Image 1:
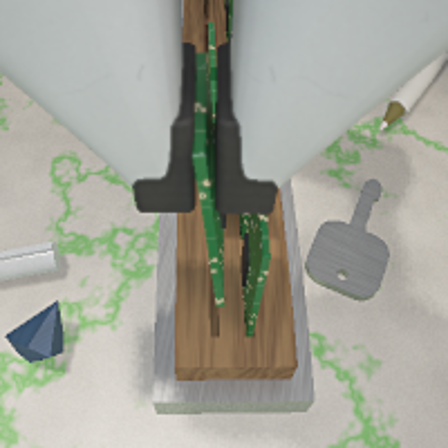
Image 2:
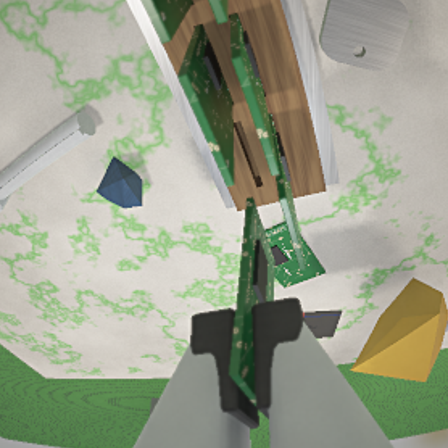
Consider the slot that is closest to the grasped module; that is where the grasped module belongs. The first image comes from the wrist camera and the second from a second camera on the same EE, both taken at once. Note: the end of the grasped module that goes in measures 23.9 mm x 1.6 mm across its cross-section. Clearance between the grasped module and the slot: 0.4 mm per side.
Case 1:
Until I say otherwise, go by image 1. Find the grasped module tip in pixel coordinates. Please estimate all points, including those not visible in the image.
(220,256)
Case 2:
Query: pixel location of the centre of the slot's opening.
(214,294)
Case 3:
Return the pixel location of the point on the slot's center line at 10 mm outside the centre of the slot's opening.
(214,274)
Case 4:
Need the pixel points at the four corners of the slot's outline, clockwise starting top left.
(209,254), (217,254), (219,337), (210,337)
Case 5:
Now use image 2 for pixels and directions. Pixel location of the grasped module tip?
(262,231)
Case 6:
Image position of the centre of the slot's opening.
(249,156)
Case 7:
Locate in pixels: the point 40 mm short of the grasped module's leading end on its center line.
(252,383)
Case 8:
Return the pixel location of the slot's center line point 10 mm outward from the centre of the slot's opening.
(250,175)
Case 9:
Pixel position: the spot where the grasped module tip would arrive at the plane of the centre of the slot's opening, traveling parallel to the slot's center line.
(256,169)
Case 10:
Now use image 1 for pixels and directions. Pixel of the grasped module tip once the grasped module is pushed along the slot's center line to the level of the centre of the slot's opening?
(216,313)
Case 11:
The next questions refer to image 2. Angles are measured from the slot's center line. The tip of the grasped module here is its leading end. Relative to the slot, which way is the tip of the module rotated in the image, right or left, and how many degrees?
Right, 6 degrees
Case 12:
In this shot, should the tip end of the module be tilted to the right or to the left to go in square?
It should be tilted to the left.
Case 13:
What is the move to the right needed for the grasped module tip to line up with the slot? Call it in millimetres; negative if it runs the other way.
-1.8
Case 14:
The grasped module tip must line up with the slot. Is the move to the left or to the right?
Left
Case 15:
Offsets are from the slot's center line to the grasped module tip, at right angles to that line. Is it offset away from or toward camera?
Away
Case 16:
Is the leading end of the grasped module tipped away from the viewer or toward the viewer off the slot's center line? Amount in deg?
Toward, 1°
